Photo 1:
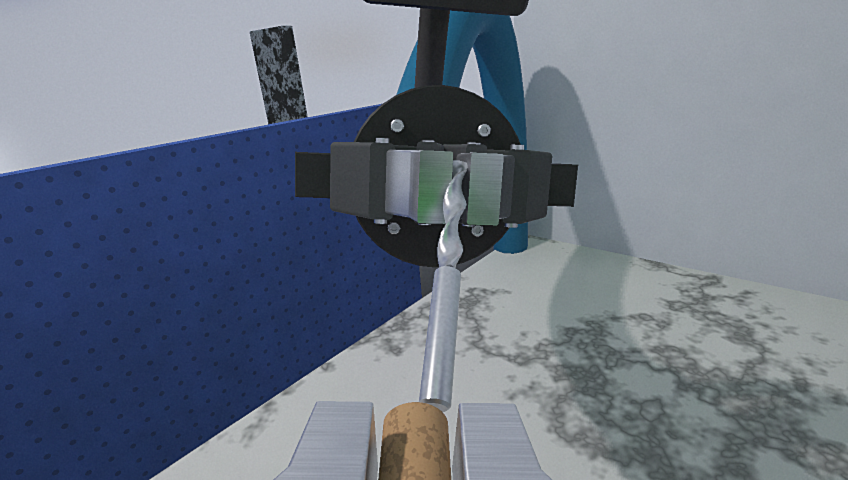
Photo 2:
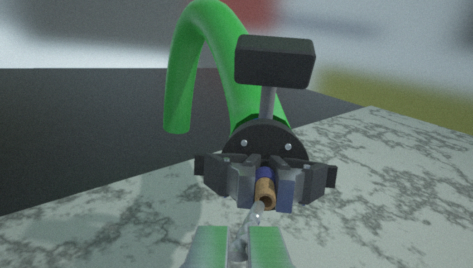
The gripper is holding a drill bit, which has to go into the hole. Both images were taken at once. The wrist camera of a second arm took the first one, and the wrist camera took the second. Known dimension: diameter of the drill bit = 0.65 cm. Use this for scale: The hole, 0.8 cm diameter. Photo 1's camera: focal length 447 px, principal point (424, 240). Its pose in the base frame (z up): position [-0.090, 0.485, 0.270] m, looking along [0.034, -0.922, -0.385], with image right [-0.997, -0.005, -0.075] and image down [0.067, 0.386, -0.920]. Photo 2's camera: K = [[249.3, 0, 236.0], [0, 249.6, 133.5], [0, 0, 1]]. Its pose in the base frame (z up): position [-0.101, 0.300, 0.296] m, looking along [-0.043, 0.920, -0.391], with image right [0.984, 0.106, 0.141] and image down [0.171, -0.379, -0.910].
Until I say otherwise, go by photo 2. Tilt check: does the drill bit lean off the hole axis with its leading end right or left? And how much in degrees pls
Right, 4°
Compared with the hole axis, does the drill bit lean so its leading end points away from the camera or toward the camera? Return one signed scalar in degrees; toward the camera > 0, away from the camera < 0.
-22
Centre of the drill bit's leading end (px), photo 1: (434, 407)
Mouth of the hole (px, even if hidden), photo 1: (415, 423)
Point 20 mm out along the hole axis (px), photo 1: (416, 350)
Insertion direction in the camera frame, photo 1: [0.00, 0.48, -0.88]
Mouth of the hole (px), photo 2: (265, 202)
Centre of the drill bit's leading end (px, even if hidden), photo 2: (258, 206)
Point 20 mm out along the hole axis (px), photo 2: (266, 223)
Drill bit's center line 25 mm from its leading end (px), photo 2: (254, 216)
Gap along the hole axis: 4.1 mm
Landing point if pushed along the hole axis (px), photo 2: (259, 202)
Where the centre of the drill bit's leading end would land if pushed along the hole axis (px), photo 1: (435, 425)
